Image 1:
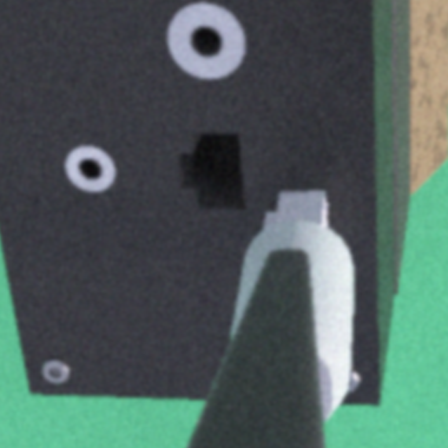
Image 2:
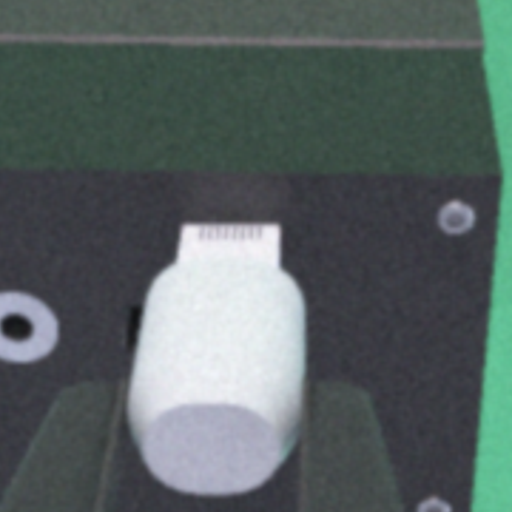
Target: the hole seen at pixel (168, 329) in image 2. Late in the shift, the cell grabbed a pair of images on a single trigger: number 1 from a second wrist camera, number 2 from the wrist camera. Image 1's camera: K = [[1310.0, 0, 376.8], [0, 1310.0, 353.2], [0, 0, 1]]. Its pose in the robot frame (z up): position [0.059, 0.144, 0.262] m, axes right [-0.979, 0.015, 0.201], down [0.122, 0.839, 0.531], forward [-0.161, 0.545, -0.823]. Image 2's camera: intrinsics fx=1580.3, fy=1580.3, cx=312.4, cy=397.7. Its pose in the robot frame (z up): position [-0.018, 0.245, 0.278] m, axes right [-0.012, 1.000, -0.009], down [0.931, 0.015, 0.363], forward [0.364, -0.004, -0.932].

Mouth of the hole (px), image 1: [218, 171]
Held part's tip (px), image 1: [305, 226]
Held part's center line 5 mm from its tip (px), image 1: [303, 242]
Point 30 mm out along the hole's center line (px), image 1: [175, 272]
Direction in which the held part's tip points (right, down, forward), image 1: [0.01, -0.55, 0.84]
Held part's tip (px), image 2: [232, 249]
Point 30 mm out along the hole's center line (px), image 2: [146, 481]
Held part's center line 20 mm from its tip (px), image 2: [223, 333]
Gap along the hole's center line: 0.04 cm
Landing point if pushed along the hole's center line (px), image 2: [232, 248]
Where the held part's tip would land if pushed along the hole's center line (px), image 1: [305, 224]
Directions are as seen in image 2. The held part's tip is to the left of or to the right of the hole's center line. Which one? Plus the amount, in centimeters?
0.67 cm right
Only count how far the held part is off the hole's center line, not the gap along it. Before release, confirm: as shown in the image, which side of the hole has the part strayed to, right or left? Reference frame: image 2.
Right
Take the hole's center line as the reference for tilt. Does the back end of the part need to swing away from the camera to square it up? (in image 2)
Yes
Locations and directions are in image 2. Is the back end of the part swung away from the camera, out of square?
No
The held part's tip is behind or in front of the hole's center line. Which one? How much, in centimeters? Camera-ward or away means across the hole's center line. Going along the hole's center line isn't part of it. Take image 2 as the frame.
1.35 cm in front
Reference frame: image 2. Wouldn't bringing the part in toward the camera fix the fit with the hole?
No
